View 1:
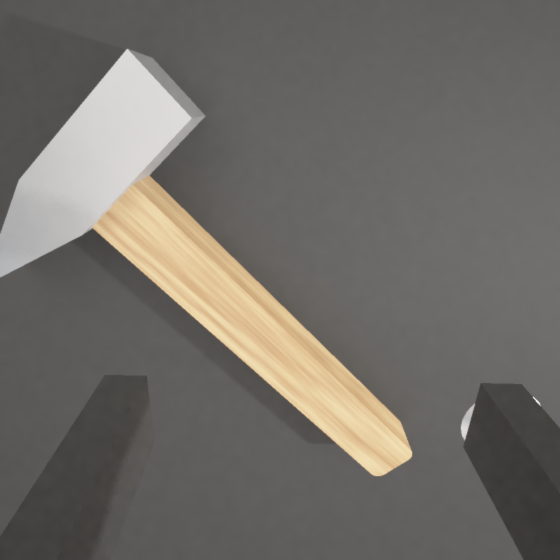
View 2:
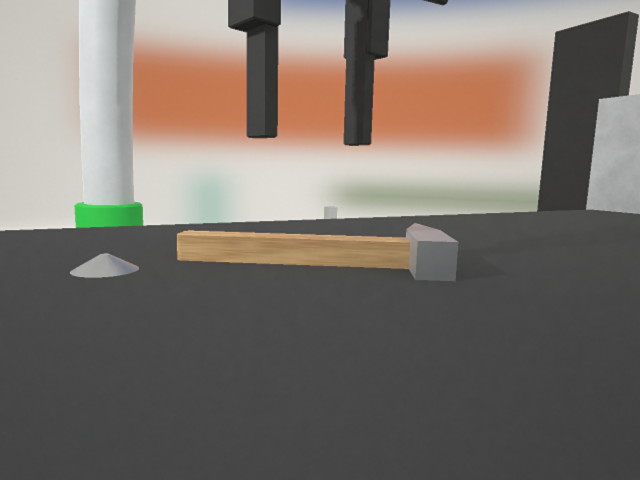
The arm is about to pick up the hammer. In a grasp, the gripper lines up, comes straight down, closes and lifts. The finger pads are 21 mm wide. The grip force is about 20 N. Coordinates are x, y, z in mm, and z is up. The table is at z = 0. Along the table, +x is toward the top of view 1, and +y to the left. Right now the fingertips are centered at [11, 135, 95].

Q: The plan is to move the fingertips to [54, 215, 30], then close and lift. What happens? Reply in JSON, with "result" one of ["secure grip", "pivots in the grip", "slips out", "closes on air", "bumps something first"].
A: {"result": "closes on air"}
